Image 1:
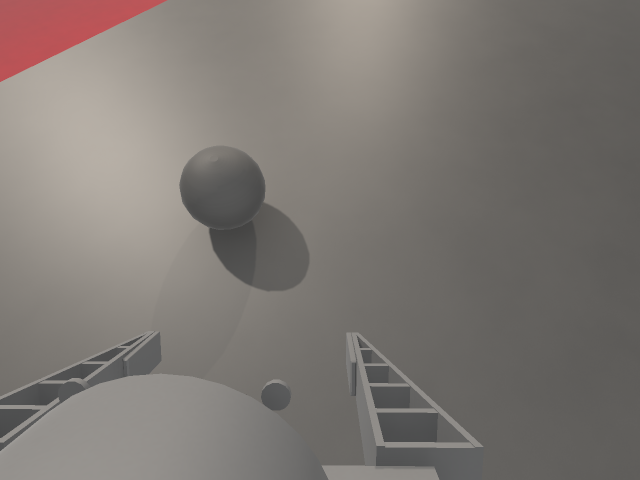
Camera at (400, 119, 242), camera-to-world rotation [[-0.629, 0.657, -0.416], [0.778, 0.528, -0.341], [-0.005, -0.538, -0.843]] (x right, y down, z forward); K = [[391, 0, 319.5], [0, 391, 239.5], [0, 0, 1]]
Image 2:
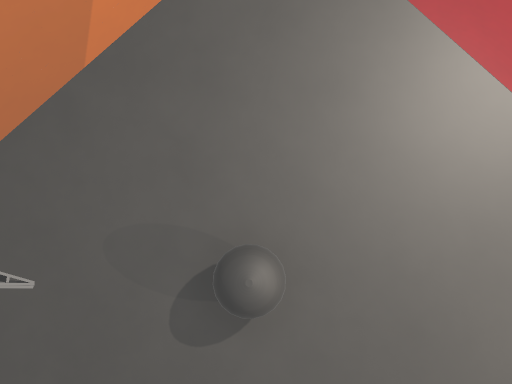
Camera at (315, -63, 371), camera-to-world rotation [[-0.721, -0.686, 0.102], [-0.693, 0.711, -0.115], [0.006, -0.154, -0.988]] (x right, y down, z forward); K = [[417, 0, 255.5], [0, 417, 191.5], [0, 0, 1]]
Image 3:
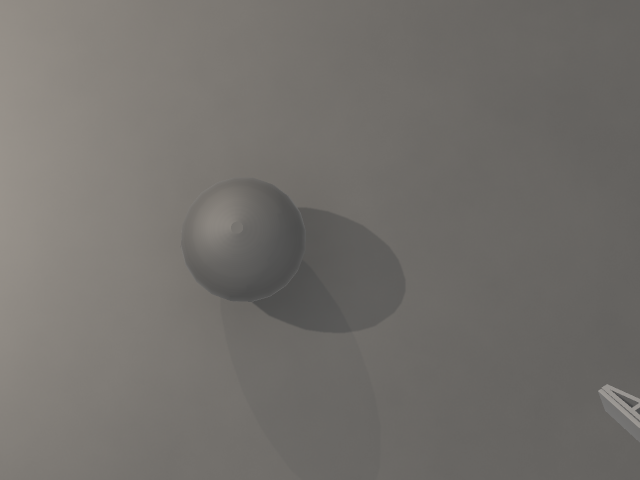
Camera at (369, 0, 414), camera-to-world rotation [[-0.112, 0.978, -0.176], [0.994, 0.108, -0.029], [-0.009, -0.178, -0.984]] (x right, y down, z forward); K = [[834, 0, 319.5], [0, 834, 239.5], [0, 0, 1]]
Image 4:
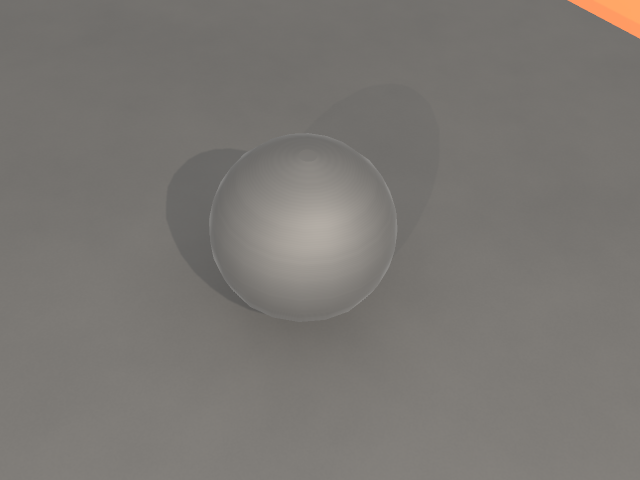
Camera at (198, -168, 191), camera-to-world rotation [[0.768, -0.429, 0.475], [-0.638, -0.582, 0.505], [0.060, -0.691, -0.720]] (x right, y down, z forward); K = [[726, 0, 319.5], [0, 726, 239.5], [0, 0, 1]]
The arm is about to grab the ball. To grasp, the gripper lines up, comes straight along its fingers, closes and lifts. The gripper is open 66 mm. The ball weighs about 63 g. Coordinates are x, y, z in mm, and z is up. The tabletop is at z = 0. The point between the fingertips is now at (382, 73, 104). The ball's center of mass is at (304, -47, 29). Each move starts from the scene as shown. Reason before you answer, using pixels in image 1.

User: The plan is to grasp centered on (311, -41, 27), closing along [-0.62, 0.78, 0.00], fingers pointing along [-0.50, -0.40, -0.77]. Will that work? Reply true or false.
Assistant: Open fingertips: (176, 199) and (270, 199)
Their height above the table: 27 mm
Way in: clear.
The fingers overlap it by 25 mm from their tips.
Width at the pads: 57 mm
Once gripped, the pads press on it about 10° from head-on.
Weight: about 63 g
Center of mass: (223, 188)
The pads can hold that.
Answer: true

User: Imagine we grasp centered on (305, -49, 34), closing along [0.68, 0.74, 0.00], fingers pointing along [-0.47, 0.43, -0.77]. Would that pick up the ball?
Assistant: Open fingertips: (218, 149) and (219, 221)
Their height above the table: 34 mm
Way in: clear.
The fingers overlap it by 25 mm from their tips.
Width at the pads: 56 mm
Once gripped, the pads press on it about 15° from head-on.
Weight: about 63 g
Center of mass: (223, 188)
The pads can hold that.
Answer: Yes
